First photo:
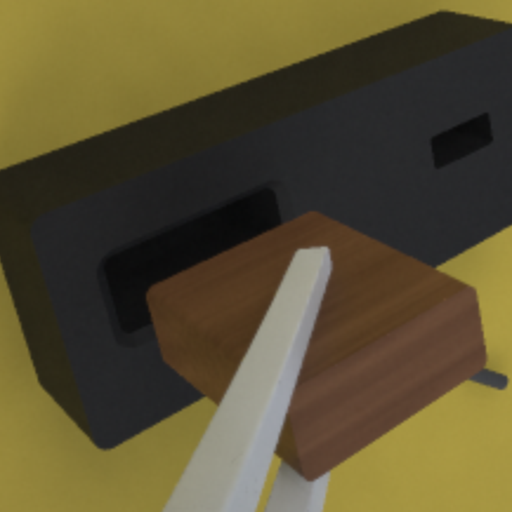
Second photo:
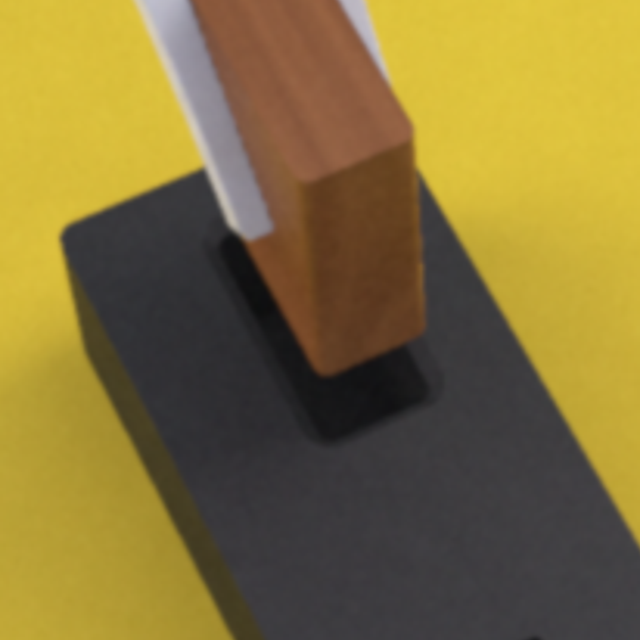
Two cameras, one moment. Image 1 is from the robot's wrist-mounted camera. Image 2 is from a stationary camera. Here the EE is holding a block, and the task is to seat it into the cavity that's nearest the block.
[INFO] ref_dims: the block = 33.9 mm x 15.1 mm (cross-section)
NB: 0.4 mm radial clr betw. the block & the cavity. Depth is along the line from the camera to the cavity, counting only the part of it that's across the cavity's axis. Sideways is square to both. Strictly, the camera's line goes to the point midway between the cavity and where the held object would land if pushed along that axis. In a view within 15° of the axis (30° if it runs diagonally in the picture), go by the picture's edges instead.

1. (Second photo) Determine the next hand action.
It's lined up and straight, so guide it straight in.

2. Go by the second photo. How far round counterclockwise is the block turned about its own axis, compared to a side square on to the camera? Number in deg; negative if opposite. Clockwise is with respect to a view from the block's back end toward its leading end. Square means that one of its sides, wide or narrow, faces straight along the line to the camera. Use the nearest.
20
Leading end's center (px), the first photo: (245, 284)
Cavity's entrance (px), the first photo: (206, 260)
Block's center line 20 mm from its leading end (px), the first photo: (305, 321)
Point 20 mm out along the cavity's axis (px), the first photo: (259, 294)
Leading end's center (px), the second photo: (317, 252)
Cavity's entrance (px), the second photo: (321, 310)
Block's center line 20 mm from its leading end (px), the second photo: (308, 167)
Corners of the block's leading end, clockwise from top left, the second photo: (207, 174), (314, 130), (429, 331), (320, 379)
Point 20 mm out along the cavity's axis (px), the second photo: (313, 229)
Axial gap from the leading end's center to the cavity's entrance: 15 mm
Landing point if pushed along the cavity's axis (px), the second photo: (323, 310)
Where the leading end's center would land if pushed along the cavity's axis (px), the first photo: (206, 259)
